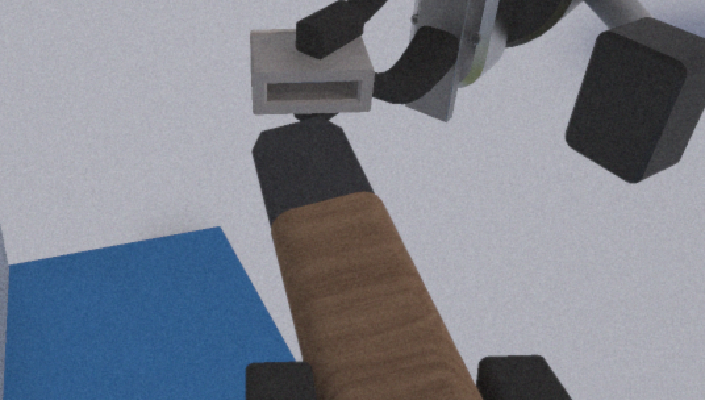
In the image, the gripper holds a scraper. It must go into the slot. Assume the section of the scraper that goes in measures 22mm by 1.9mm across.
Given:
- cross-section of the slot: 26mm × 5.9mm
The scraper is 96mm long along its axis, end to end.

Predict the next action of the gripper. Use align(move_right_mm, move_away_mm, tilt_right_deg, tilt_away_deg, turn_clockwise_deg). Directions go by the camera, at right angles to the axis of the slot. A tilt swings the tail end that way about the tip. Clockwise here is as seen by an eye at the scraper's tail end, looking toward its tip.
align(7.0, 7.8, -7, 2, 11)

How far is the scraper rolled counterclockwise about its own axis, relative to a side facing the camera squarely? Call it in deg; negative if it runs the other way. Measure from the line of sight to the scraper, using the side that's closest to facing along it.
-7
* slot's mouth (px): [312, 92]
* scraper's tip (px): [290, 125]
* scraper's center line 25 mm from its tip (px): [313, 186]
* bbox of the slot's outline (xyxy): [267, 82, 359, 102]
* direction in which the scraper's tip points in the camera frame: [-0.13, -0.53, 0.84]
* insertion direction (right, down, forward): [-0.02, -0.58, 0.82]
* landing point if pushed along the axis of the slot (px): [283, 73]
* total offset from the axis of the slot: 11 mm
